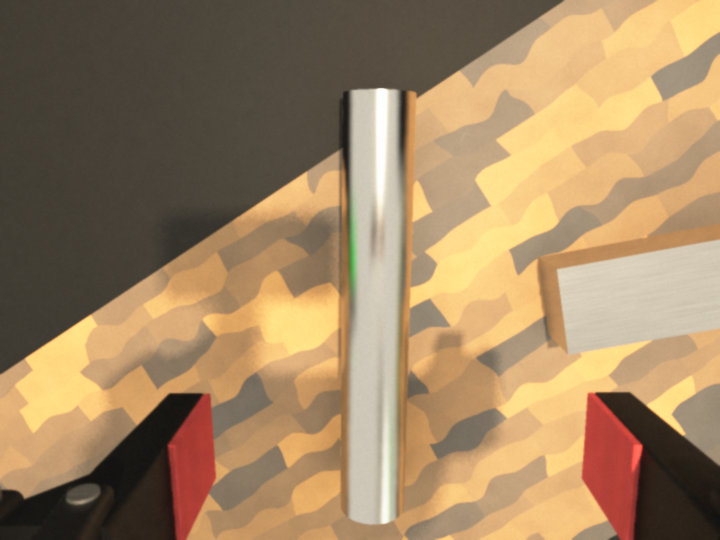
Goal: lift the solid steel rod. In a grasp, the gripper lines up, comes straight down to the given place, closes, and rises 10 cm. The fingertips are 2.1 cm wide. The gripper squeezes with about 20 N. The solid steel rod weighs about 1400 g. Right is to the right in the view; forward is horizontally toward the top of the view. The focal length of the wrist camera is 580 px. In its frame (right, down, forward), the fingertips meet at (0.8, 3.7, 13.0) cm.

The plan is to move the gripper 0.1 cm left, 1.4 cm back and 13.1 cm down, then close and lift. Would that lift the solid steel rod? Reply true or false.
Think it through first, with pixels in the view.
Open fingertips: (291, 326) and (475, 325)
Their height above the table: 3.7 cm
Way in: clear.
Between the pads: nothing. They close 0.4 cm short of it.
Answer: false

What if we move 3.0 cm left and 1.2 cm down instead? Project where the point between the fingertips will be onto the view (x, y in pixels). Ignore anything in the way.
(273, 411)

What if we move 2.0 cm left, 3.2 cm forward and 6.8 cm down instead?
(330, 247)

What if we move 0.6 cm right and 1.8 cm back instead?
(423, 508)

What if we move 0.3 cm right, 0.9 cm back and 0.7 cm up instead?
(414, 490)

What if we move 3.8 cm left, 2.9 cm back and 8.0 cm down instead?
(284, 403)

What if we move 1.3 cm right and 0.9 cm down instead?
(450, 419)

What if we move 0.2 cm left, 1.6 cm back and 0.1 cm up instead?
(387, 501)

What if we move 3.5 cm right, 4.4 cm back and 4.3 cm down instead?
(503, 502)
